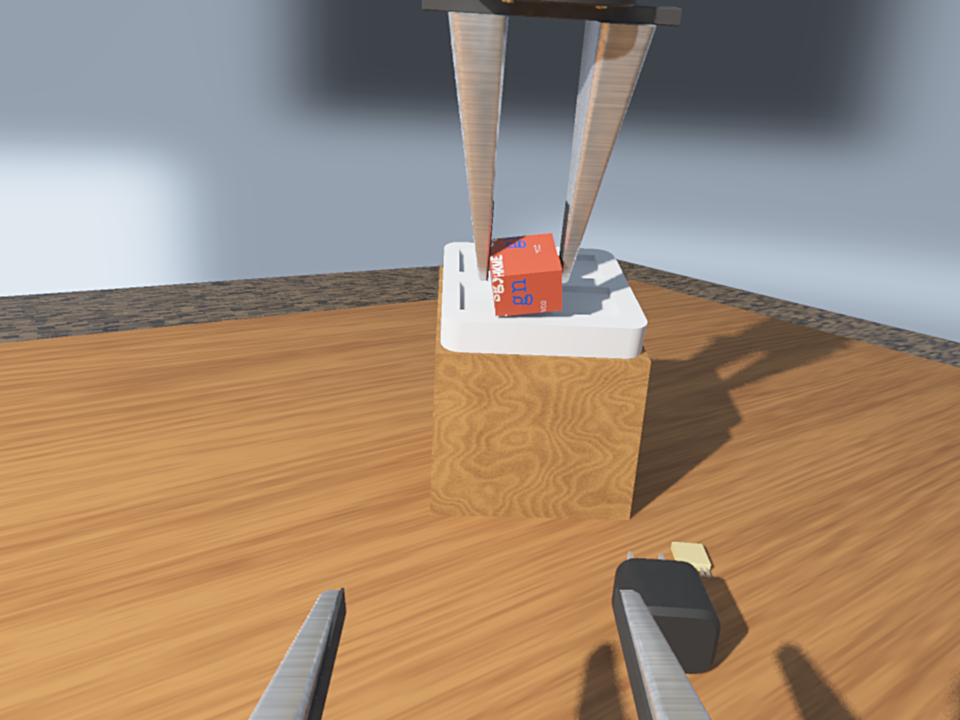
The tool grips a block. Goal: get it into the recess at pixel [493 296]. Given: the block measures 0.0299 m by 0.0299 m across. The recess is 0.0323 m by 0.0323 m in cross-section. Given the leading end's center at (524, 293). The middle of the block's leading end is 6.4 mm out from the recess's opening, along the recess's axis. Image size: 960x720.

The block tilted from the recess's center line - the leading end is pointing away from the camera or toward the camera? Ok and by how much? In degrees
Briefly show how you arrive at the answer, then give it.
If it were straight, the block would be seen about 65° from end-on
It's seen about 53° from end-on
Its rear end leans 65 - 53 = 12° toward the camera, so its leading end points away from the camera
=> 12° away
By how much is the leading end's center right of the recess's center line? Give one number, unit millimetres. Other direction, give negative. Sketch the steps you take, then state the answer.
Leading end at (524, 293), recess at (493, 296)
Gap along the axis ≈ 6.4 mm
Pushed straight in, it lands at (523, 306)
Its miss has a component of 31.3 px right
Scale that way ≈ 2.12 px/mm
Offset = 31.3 / 2.12 = 14.8 mm
=> 14.8
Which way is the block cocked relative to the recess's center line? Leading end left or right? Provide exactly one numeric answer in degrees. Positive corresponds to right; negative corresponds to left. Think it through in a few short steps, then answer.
Leading end at (524, 293)
20 mm back along its center line: (523, 257)
If it were straight, that would be at (529, 253)
The difference has a component of 5.3 px left
At about 2.25 px/mm, that's 5.3 / 2.25 = 2.4 mm
Its rear end leans asin(2.4 / 20) = 7° that way, so its leading end points right
=> 7
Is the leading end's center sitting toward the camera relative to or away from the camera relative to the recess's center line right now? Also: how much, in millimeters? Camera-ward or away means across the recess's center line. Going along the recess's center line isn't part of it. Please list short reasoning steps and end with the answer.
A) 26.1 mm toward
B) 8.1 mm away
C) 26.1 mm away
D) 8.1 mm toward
Leading end at (524, 293), recess at (493, 296)
Gap along the axis ≈ 6.4 mm
Pushed straight in, it lands at (523, 306)
Its miss has a component of 7.4 px toward the camera
Scale that way ≈ 0.91 px/mm
Offset = 7.4 / 0.91 = 8.1 mm
=> D
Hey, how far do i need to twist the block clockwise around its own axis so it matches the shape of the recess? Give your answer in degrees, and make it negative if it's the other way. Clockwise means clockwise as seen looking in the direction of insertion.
2
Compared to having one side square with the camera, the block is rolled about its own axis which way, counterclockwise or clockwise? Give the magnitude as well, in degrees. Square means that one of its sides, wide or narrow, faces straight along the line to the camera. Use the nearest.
5° counterclockwise
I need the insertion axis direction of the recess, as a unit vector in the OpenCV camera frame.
[-0.06, 0.86, 0.51]
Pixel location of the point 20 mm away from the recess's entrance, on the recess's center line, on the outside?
(496, 257)
